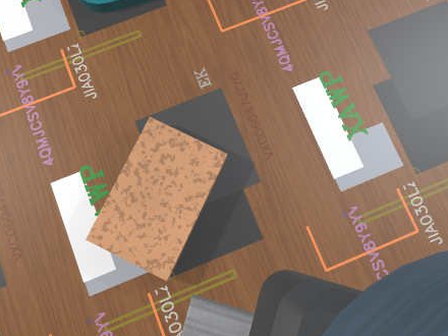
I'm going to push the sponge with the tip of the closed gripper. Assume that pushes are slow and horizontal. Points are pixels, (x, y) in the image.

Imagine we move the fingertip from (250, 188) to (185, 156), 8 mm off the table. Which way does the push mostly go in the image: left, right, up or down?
left

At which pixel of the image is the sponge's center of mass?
(159, 197)

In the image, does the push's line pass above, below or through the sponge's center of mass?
Above it

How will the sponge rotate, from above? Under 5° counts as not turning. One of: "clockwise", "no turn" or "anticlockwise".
anticlockwise
